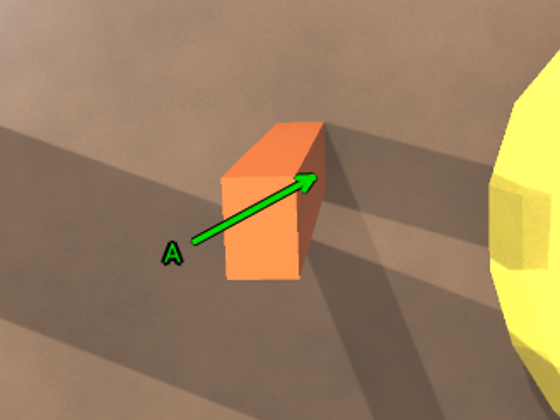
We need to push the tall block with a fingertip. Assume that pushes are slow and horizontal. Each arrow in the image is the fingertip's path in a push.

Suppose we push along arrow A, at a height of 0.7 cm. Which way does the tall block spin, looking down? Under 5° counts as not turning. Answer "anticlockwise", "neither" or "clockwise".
anticlockwise

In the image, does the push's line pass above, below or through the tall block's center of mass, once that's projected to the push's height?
Below it

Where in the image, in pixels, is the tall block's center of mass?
[285, 184]

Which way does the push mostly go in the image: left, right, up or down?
right

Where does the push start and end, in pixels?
From [194, 241] to [312, 177]
